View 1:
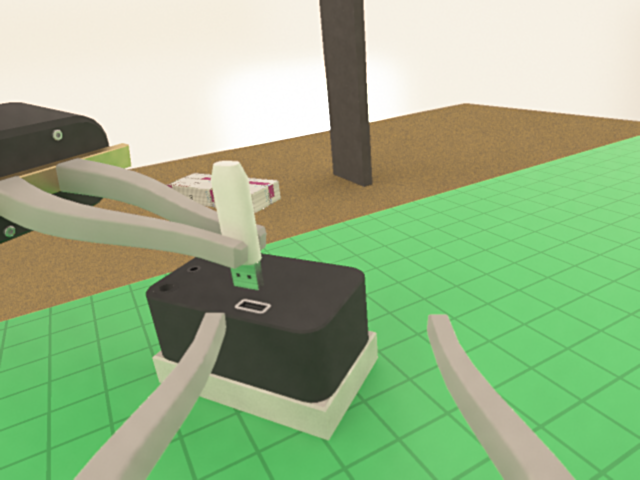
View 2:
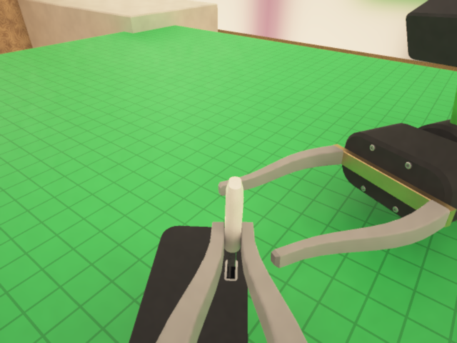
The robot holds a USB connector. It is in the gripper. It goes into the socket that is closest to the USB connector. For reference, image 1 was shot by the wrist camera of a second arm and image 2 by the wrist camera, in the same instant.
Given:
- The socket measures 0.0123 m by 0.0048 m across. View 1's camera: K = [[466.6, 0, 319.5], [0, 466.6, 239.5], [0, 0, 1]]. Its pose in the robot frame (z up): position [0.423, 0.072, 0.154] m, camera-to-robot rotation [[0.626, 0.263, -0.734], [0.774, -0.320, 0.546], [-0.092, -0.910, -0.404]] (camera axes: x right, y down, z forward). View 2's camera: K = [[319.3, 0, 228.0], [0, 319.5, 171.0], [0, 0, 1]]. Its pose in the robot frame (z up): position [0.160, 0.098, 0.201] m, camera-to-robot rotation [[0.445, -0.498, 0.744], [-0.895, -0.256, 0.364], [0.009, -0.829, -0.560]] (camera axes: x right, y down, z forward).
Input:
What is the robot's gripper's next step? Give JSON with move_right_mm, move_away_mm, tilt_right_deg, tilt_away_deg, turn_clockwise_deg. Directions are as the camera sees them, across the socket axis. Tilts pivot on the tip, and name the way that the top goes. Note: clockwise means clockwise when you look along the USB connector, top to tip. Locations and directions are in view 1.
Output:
{"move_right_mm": 0.0, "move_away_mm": -0.1, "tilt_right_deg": 0, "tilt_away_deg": 1, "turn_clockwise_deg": 2}
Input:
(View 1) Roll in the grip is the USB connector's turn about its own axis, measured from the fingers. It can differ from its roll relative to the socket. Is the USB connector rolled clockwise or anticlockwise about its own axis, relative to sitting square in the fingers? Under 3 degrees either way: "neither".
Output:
neither
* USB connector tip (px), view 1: (249, 285)
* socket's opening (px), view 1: (252, 306)
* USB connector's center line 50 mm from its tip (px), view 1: (227, 167)
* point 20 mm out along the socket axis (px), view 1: (245, 263)
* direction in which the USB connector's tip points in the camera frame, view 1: [0.10, 0.90, 0.42]
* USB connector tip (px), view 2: (231, 258)
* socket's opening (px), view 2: (231, 269)
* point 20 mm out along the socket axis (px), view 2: (231, 245)
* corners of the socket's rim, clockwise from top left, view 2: (227, 261), (235, 261), (235, 279), (226, 278)
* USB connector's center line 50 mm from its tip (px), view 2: (235, 185)
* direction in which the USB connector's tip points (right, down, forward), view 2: [-0.03, 0.83, 0.56]
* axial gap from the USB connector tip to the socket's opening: 10.0 mm
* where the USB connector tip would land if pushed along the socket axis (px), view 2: (231, 270)
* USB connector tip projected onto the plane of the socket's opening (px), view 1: (252, 306)
